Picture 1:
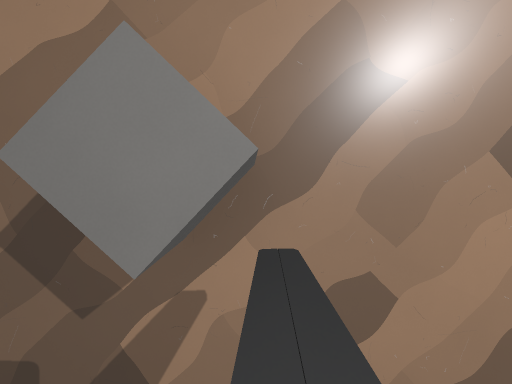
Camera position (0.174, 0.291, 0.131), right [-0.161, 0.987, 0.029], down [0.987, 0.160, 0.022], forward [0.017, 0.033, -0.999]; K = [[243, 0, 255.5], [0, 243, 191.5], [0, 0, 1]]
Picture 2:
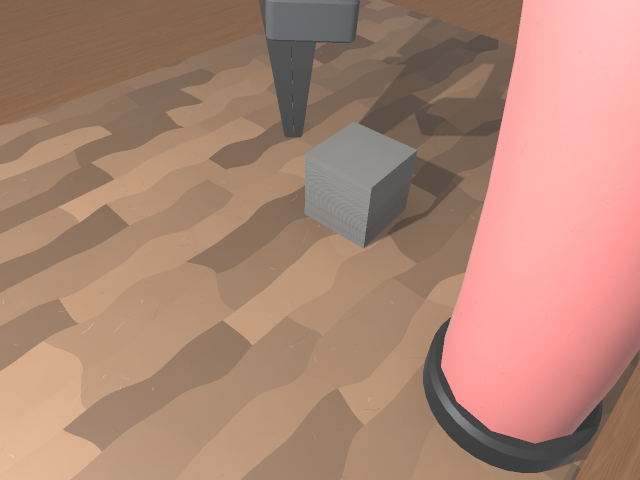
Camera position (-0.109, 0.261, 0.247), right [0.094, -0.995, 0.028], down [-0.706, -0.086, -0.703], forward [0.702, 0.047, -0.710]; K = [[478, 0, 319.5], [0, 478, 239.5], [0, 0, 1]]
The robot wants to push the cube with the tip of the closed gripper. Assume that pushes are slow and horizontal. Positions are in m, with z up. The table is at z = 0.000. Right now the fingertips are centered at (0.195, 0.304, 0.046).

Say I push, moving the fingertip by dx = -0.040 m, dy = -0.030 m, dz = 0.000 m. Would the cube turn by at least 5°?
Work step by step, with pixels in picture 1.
The push goes from (277, 252) to (211, 125).
In picture 1, it goes mostly up.
The center of mass is at (161, 161). Projected to the push's height, it's at (142, 155).
The push's line passes right of the center of mass.
Pushing up, right of the center of mass, turns it counterclockwise.
Answer: Yes
